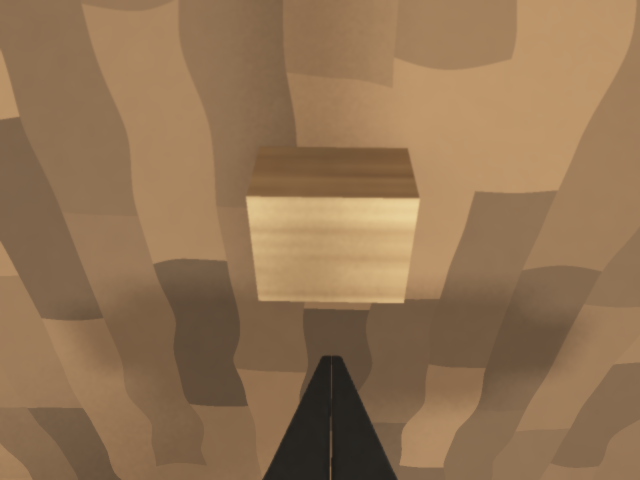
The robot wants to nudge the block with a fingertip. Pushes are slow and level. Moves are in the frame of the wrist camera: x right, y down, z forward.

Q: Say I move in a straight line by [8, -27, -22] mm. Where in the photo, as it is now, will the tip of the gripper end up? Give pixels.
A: [373, 258]

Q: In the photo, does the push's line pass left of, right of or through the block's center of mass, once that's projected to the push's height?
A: Right of it

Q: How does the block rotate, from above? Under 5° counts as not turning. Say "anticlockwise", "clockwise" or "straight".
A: anticlockwise

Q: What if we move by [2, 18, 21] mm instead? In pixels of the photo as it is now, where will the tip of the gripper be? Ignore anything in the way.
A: [337, 405]

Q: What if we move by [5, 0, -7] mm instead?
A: [354, 370]

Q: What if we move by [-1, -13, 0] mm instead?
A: [325, 309]

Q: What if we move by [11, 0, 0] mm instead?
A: [373, 363]
